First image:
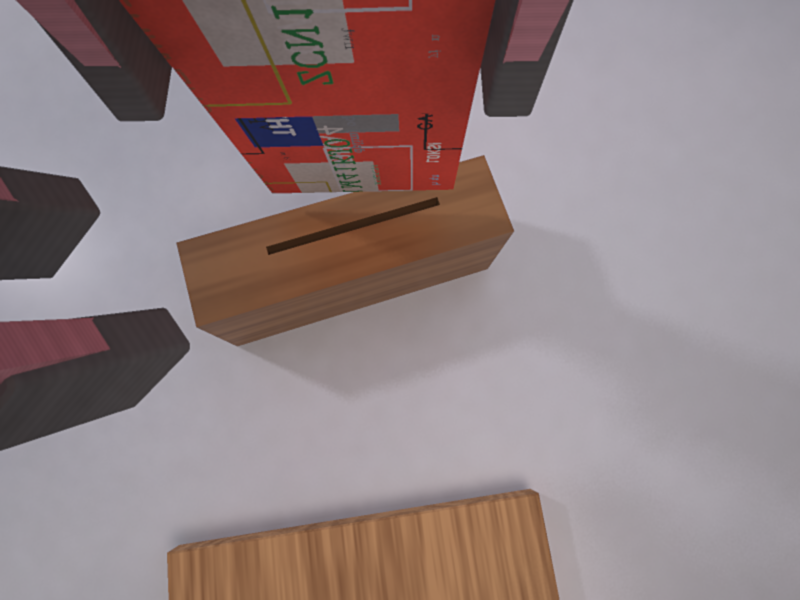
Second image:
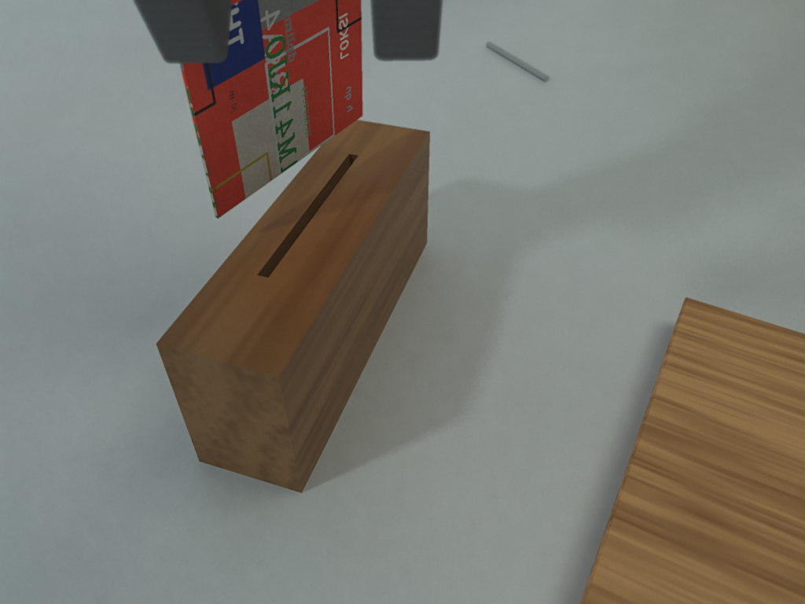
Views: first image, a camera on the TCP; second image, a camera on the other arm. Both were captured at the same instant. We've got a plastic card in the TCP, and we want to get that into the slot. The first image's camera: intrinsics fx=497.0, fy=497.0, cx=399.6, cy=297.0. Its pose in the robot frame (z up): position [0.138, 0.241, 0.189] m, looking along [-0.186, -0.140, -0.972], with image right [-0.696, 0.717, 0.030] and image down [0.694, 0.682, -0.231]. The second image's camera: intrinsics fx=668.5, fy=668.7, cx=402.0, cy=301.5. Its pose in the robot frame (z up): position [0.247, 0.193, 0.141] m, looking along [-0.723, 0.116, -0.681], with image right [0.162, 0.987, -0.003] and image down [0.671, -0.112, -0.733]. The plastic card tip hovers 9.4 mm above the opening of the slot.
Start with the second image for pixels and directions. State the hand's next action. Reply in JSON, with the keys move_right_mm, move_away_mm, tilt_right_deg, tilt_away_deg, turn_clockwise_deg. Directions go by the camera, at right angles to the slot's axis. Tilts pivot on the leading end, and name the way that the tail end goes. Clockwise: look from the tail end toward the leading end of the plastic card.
{"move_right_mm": 3.1, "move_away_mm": -7.3, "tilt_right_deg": -1, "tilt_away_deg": 6, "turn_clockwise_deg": -17}
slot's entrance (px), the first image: (354, 225)
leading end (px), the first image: (362, 190)
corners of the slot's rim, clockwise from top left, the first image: (265, 246), (437, 196), (440, 204), (268, 255)
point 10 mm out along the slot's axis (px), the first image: (352, 212)
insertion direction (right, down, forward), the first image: [-0.03, 0.23, 0.97]
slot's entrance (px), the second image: (313, 208)
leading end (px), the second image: (295, 162)
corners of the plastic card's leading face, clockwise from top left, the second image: (219, 214), (357, 117), (359, 118), (222, 216)
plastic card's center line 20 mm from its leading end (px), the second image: (288, 91)
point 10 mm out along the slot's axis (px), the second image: (309, 174)
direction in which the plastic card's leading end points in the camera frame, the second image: [-0.03, 0.66, 0.75]
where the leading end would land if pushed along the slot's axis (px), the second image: (299, 193)
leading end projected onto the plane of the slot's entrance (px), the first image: (363, 203)
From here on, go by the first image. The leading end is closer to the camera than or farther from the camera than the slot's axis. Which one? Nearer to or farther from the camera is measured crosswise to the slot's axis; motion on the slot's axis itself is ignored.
farther
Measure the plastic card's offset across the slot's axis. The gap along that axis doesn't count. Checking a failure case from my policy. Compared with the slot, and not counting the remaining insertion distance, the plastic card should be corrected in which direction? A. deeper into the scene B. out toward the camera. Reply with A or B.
B
